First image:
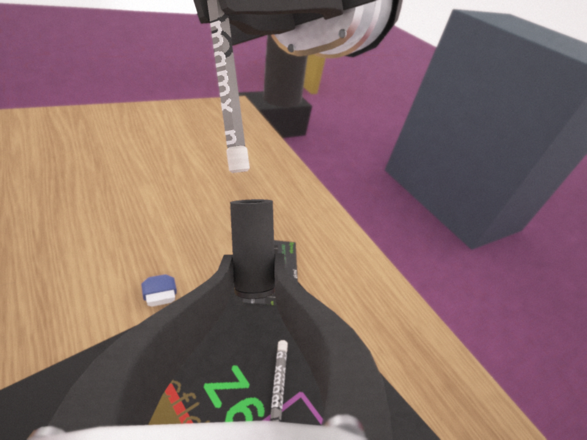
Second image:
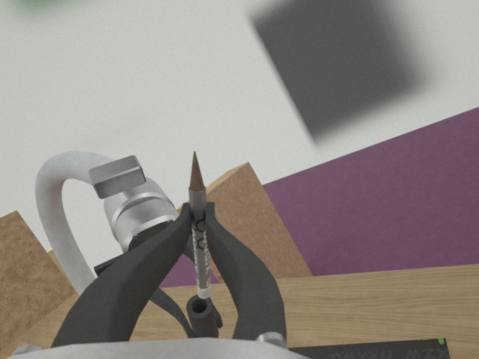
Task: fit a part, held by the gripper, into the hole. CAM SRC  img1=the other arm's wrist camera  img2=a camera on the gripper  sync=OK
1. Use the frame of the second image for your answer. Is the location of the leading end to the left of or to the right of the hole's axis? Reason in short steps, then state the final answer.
Leading end at [204, 293], hole at [199, 305]
Gap along the axis ≈ 11.5 mm
Pushed straight in, it lands at [207, 304]
Its miss has a component of 7.7 px to the right
Scale that way ≈ 1.62 px/mm
Offset = 7.7 / 1.62 = 4.8 mm
=> right
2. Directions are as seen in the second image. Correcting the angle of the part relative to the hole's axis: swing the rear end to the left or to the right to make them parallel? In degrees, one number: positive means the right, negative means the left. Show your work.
Leading end at [204, 293]
50 mm back along its center line: [200, 234]
If it were straight, that would be at [190, 236]
The difference has a component of 9.5 px to the right
At about 1.98 px/mm, that's 9.5 / 1.98 = 4.8 mm
Its rear end leans asin(4.8 / 50) = 6° that way, so its leading end points to the left
=> -6
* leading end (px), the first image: [239, 172]
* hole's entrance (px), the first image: [251, 201]
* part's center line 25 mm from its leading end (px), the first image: [231, 106]
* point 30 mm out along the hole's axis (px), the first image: [248, 122]
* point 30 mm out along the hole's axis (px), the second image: [191, 275]
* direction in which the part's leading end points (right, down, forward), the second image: [-0.02, 0.83, 0.56]
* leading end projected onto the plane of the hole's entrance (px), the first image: [241, 201]
